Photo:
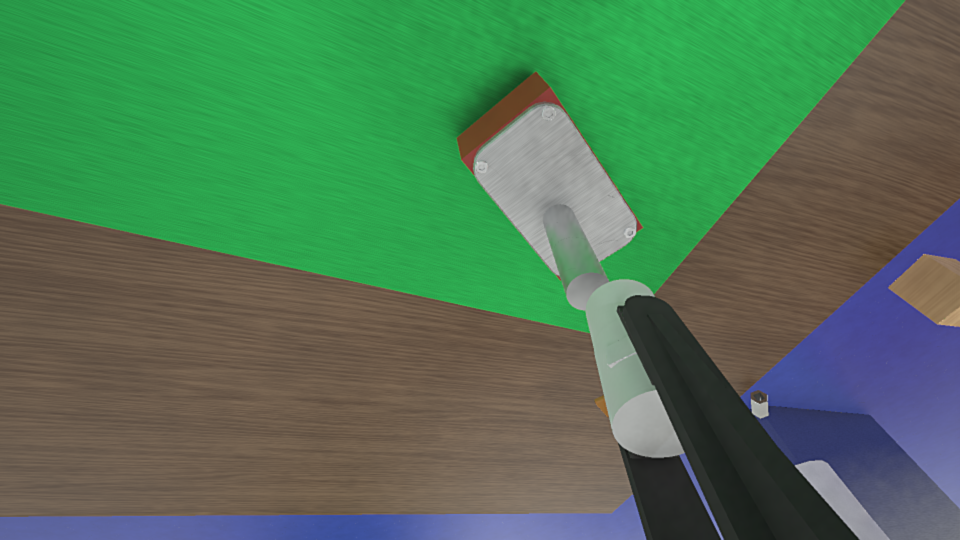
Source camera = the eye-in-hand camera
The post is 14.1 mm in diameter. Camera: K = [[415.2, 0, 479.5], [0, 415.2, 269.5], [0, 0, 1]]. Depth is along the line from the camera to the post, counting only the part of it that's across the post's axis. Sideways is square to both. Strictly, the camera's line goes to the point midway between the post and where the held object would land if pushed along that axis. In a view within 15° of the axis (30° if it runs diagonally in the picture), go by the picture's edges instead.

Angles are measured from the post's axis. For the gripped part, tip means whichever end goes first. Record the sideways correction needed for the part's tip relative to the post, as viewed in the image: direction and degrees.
Left, 4°

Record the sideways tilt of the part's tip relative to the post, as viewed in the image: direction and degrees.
Right, 4°
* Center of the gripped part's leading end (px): (620, 308)
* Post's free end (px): (588, 292)
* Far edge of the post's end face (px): (596, 308)
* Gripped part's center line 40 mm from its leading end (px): (661, 421)
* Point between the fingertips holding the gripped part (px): (629, 342)
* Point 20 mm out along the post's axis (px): (604, 331)
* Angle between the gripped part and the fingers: 5°
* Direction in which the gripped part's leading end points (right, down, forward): [0.09, -0.49, 0.87]
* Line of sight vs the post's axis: 35°
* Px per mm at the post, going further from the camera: 2.6
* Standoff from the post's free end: 13.2 mm
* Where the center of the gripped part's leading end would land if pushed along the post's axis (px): (608, 284)
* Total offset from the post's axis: 6.4 mm
